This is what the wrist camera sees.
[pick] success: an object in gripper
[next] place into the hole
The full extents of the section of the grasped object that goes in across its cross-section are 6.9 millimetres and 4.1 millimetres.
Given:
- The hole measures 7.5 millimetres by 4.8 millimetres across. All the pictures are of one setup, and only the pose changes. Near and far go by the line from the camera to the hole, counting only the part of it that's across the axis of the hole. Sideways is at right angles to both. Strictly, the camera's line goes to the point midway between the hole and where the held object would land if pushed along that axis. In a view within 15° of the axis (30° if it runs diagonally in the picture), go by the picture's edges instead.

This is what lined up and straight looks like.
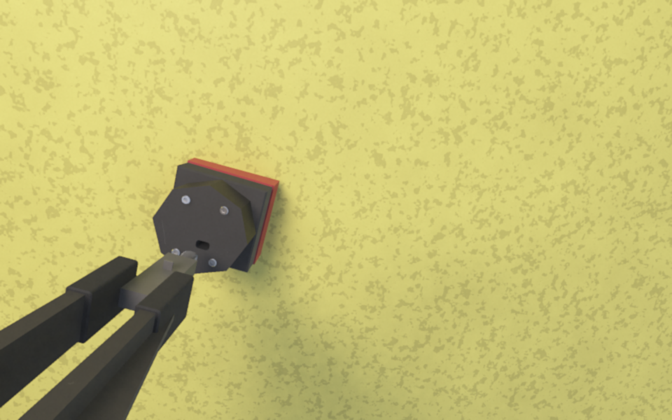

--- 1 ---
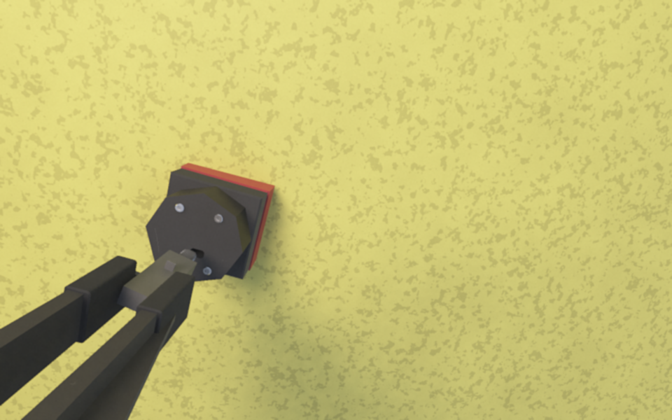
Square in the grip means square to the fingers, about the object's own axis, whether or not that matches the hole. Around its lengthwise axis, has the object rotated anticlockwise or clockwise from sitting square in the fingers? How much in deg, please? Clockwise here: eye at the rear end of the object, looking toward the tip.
11.5° clockwise
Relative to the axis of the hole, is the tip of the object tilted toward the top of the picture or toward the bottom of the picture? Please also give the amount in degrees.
0.0°
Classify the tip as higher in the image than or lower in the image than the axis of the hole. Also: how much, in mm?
2.1 mm higher

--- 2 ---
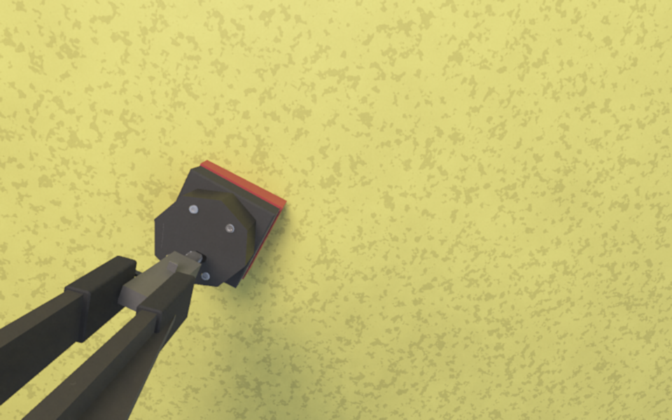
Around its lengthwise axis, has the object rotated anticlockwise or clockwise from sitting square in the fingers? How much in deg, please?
10.1° clockwise
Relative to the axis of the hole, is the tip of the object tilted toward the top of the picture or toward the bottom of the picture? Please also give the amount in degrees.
2.6° down
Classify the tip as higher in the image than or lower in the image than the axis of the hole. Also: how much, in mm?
1.4 mm higher

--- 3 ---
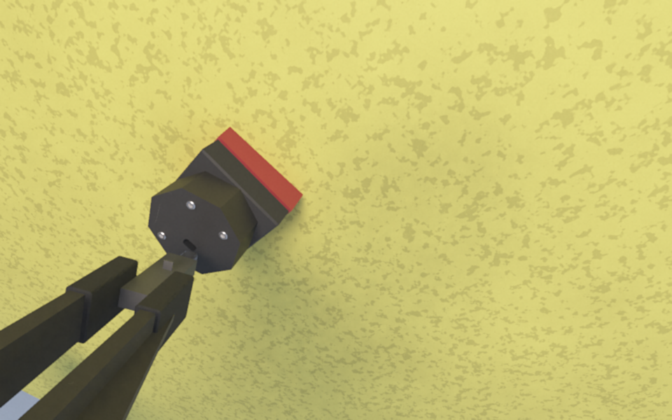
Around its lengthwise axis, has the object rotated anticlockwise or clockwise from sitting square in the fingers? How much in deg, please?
0.0°
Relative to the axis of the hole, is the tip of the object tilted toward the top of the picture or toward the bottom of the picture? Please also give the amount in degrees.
2.4° down
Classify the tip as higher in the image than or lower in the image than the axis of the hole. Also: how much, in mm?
4.2 mm lower

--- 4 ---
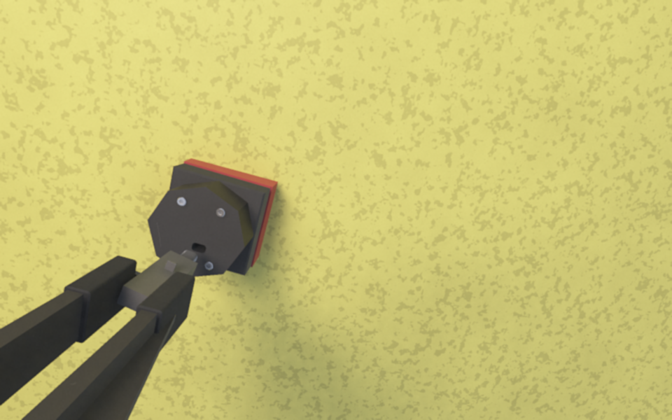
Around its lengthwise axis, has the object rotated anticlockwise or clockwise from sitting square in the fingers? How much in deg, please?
11.2° clockwise
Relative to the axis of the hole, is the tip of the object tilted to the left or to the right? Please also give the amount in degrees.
0.0°
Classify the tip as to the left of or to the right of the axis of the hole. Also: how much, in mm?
0.2 mm right
